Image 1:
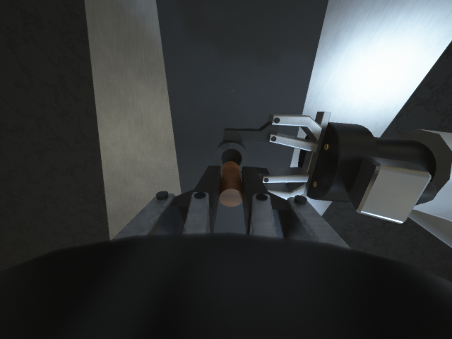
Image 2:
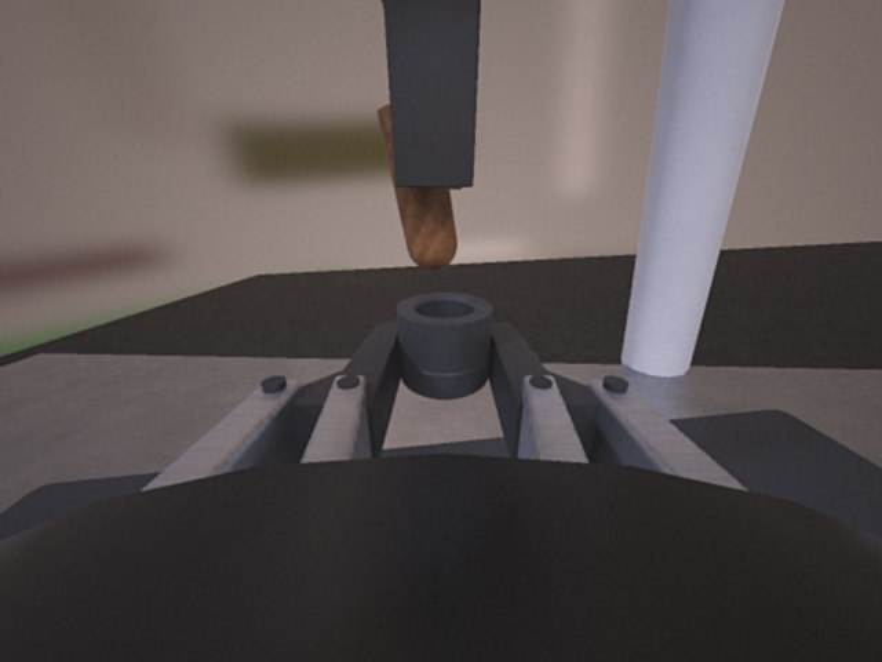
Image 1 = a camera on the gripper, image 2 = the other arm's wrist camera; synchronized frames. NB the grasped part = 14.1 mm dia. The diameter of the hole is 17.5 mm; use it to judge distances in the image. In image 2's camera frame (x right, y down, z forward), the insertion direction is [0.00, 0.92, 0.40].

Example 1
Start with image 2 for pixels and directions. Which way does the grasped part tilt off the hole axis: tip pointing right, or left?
right
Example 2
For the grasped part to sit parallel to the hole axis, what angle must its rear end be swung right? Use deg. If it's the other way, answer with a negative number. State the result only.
+10
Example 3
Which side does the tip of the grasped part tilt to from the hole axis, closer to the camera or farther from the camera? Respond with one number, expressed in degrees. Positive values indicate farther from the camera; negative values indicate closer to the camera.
+2
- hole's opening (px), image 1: (231,158)
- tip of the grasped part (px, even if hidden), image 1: (230,165)
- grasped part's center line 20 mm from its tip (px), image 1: (230,180)
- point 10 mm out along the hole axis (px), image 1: (230,162)
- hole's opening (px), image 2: (444,306)
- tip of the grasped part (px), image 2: (436,269)
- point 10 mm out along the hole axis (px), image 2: (444,273)
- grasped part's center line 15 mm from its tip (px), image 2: (426,214)
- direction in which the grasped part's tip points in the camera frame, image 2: [0.17, 0.89, 0.43]
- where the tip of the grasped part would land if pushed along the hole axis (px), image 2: (437,306)
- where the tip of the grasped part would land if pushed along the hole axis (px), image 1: (230,161)
